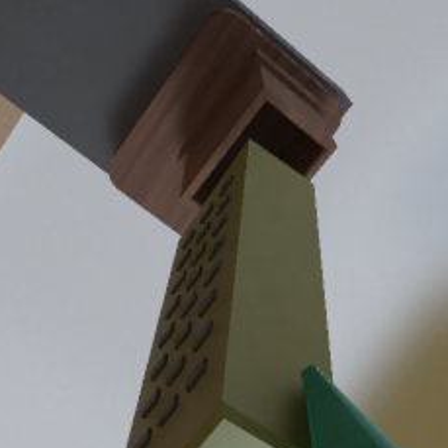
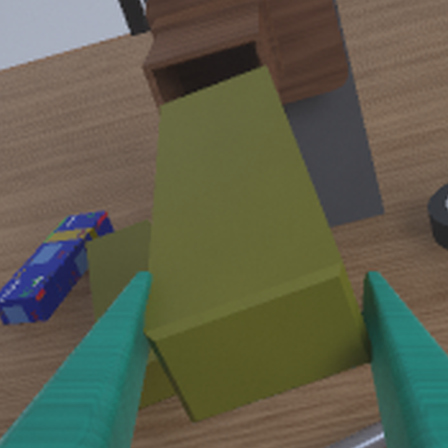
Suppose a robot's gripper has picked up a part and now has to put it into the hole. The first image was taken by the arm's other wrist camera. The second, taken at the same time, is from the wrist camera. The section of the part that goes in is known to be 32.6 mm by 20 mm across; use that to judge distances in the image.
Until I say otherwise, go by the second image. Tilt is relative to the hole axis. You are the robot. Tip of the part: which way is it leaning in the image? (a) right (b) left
b
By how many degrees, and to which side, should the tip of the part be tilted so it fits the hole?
5° to the right
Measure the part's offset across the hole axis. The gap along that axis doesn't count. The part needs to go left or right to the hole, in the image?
Left
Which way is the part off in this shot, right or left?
It's off to the right.
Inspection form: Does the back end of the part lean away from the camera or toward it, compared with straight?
The back end leans 2° toward the camera.
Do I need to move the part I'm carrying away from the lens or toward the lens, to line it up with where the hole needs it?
I need to move it away from the lens.
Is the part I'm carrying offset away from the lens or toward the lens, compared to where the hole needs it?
It's offset toward the lens.
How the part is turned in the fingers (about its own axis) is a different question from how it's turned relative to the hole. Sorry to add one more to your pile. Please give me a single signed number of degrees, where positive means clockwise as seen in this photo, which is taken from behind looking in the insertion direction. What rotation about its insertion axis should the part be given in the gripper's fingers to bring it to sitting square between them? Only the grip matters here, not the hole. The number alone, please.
20
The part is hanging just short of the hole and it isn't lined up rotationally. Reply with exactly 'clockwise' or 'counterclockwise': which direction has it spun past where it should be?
counterclockwise
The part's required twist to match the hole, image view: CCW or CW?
CW
